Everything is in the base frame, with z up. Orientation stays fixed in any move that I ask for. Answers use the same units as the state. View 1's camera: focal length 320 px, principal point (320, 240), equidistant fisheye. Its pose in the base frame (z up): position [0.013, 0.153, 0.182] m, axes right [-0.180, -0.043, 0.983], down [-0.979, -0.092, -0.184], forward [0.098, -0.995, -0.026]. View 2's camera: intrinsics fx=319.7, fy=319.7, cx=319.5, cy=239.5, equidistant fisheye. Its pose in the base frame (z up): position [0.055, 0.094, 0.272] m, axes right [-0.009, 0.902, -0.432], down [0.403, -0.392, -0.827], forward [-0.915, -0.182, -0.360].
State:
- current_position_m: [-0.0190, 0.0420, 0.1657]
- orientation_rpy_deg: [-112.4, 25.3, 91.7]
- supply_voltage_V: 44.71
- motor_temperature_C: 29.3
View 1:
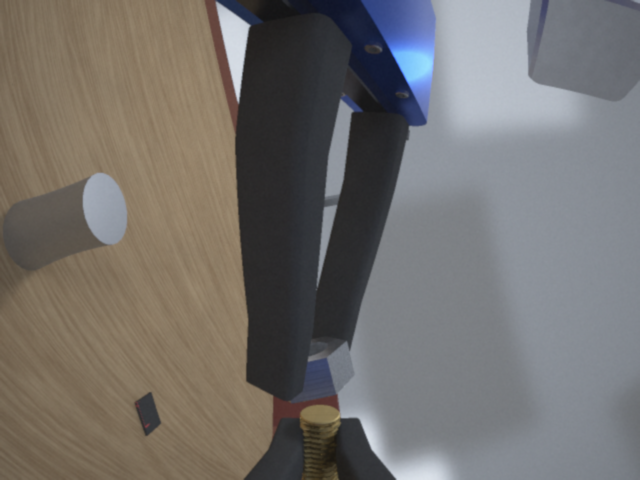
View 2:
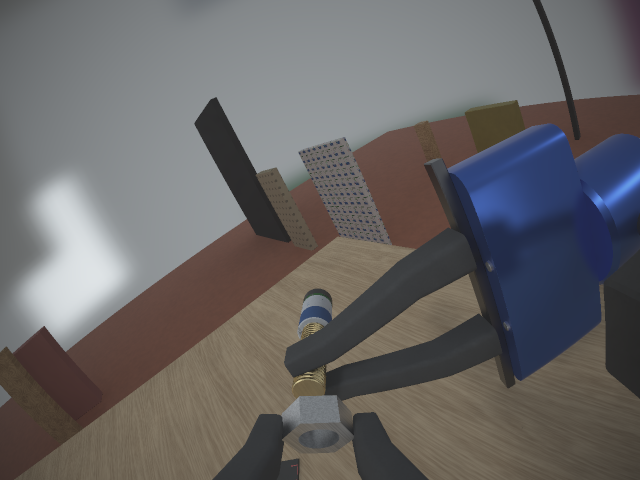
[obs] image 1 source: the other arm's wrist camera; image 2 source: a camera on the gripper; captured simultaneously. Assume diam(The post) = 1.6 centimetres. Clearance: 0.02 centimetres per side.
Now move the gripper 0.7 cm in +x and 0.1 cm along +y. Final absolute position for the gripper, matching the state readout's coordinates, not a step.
[-0.0120, 0.0430, 0.1657]
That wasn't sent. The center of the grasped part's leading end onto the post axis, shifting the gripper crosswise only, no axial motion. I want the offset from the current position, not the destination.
[-0.0001, -0.0041, 0.0018]
